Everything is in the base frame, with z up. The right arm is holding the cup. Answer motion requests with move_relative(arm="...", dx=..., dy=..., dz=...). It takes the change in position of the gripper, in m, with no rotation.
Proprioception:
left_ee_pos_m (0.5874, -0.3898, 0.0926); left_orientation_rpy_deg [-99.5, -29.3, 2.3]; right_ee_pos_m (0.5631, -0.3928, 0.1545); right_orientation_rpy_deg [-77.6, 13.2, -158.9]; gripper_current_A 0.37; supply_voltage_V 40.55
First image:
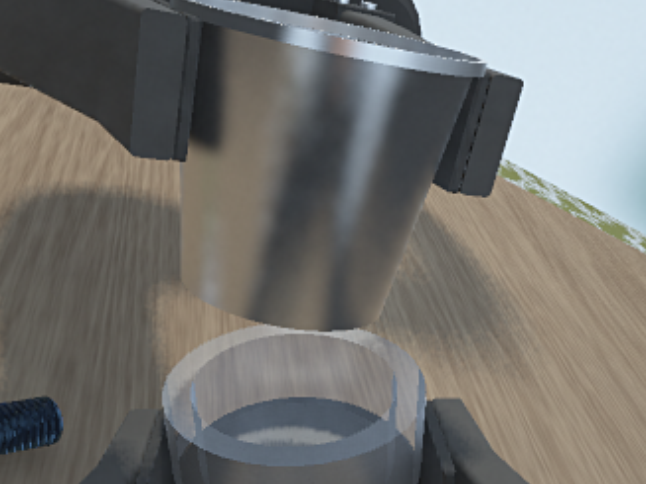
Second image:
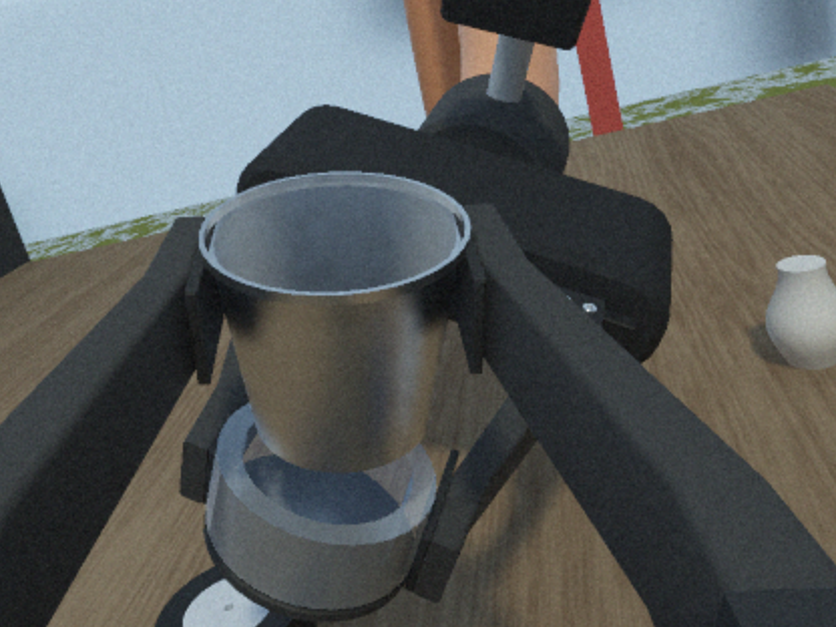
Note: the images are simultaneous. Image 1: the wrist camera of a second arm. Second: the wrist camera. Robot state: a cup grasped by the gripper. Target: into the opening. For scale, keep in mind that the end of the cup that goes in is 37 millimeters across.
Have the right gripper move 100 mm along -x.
move_relative(arm="right", dx=-0.1000, dy=0.0000, dz=0.0000)
